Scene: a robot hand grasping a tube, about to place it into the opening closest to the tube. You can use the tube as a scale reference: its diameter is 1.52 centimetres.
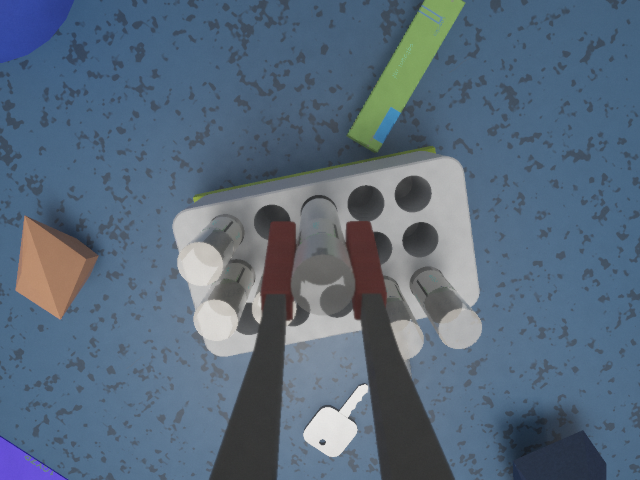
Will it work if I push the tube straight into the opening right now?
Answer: Yes. It's lined up and straight, so guide it straight in.
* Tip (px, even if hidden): (319, 215)
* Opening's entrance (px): (319, 213)
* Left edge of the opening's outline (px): (300, 213)
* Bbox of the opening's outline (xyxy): [300, 194, 337, 231]
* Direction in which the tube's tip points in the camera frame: [-0.01, -0.24, 0.97]
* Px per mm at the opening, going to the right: 2.3
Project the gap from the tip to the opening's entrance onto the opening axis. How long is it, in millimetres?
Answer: Can't tell exactly when looking along the axis: probably 0 to 18 mm. A look from the side would help.
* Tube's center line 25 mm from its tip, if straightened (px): (320, 228)
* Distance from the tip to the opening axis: 0.1 mm
